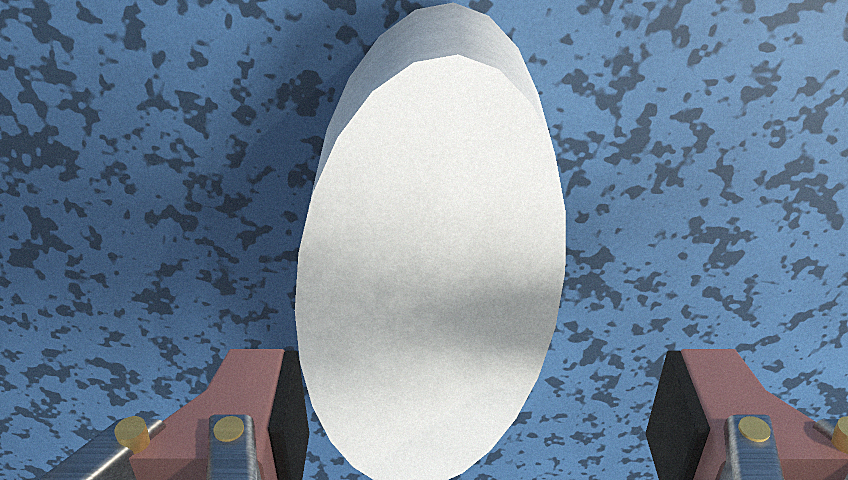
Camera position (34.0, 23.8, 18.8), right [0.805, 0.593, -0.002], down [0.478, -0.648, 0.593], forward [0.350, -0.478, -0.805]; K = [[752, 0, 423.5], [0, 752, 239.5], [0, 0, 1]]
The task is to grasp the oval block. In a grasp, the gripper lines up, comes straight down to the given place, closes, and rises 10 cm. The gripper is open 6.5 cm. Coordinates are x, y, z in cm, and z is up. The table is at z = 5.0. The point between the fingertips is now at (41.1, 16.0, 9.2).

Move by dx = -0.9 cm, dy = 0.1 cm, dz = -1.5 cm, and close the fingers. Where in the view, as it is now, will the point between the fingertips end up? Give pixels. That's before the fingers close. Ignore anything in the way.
(442, 313)

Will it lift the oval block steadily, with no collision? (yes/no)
no
